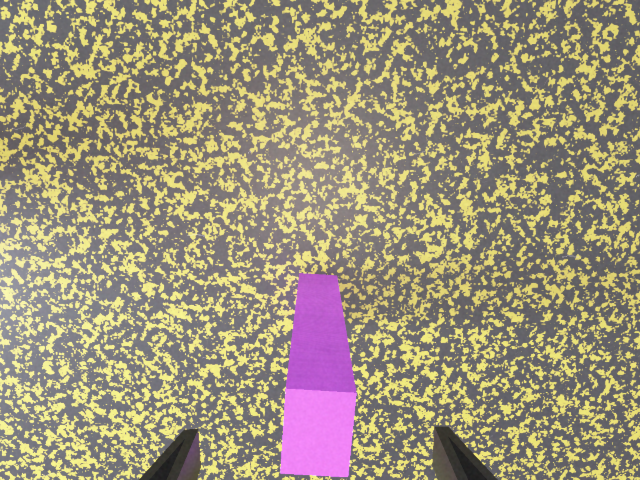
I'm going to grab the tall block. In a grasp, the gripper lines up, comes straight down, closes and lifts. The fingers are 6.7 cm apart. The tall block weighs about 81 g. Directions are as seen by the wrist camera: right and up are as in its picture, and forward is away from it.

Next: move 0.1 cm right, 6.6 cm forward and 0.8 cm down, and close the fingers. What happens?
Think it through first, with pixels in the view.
Open fingertips: (243, 394) and (396, 392)
Their height above the table: 8.1 cm
Way in: clear.
The fingers overlap it by 4.7 cm from their tips.
Width at the pads: 2.2 cm
Once gripped, the pads press on it head-on.
Weight: about 81 g
Center of mass: (316, 346), 1.4 cm horizontally from the middle of where it's gripped
The pads can hold that.
Answer: It's held firmly, and lifts cleanly.

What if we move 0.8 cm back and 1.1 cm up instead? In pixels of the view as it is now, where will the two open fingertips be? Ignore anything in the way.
(191, 421) and (440, 419)

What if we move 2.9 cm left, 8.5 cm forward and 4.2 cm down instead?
(188, 452) and (328, 450)

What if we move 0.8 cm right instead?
(228, 448) and (461, 445)

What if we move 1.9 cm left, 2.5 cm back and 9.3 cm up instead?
(86, 93) and (377, 92)
